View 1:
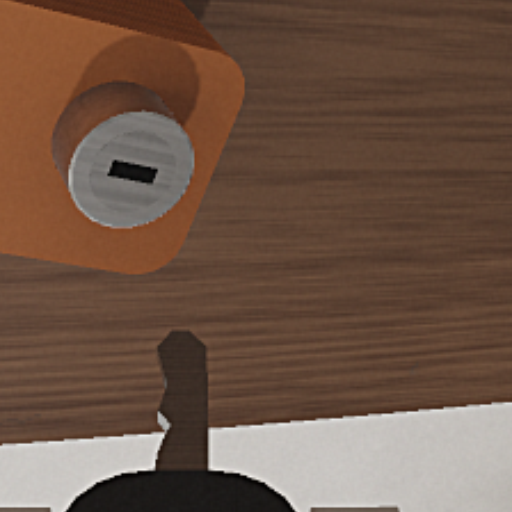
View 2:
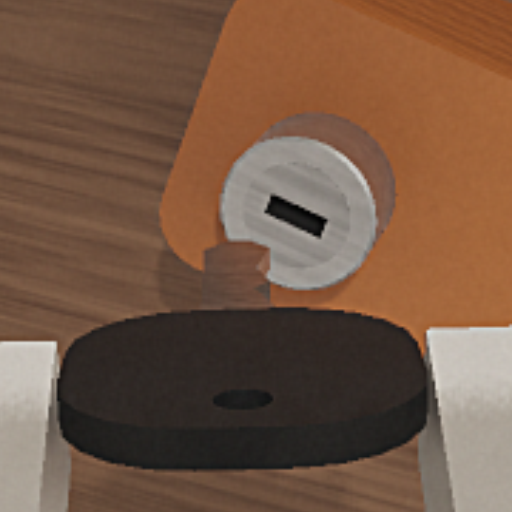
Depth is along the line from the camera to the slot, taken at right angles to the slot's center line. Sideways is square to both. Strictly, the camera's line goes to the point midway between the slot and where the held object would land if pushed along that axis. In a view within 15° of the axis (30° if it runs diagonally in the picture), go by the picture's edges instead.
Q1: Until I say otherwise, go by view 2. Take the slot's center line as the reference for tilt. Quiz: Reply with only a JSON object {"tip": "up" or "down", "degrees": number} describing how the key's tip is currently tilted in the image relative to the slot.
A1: {"tip": "down", "degrees": 6}
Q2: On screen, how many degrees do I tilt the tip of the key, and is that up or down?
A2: 6°, up
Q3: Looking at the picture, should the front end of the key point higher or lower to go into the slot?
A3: higher
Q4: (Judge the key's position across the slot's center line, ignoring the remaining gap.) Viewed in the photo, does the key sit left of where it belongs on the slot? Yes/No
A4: No
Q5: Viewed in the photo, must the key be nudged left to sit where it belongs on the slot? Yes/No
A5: Yes
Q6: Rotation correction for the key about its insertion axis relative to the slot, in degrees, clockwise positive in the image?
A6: +23
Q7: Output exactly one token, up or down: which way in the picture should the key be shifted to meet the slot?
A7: down
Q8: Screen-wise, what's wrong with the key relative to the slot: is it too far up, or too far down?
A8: It's too far up on the screen.
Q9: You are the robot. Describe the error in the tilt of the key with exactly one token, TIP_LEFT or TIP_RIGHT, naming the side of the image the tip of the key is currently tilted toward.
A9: TIP_LEFT
